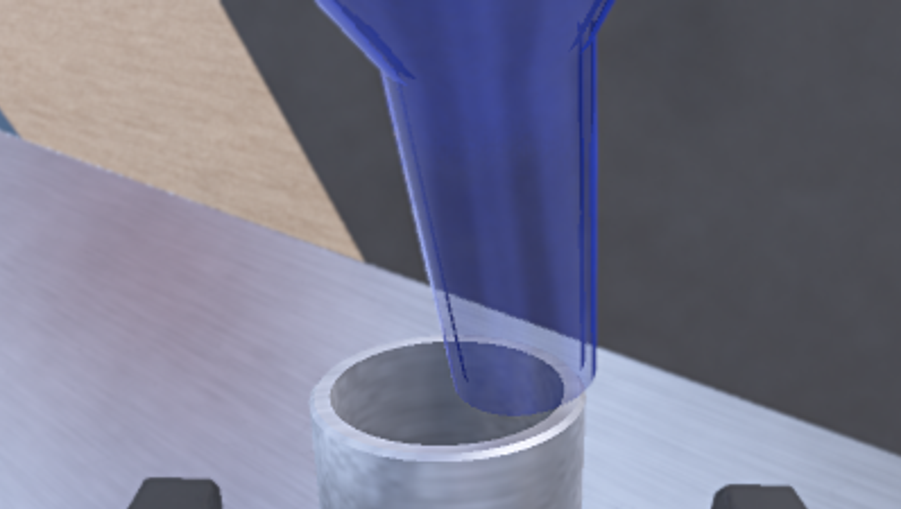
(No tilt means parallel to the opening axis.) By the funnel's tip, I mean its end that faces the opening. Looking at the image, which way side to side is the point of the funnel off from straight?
Right
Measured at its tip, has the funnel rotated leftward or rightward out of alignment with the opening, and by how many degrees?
Rightward, 6°
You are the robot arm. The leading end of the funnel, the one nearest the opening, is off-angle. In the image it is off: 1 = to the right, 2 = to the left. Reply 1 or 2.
1
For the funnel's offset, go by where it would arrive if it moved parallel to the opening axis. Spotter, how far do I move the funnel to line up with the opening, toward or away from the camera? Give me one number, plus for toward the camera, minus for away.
-2 mm
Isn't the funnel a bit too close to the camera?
Yes
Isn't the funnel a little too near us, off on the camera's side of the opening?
Yes
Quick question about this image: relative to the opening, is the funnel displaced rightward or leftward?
It's displaced rightward.
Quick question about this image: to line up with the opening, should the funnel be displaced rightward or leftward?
It should be displaced leftward.
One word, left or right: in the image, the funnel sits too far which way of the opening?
right
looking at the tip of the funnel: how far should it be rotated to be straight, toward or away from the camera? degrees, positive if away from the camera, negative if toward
-10°
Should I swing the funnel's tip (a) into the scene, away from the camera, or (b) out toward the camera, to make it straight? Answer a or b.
b
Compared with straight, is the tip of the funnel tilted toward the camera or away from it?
The tip is tilted 10° away from the camera.
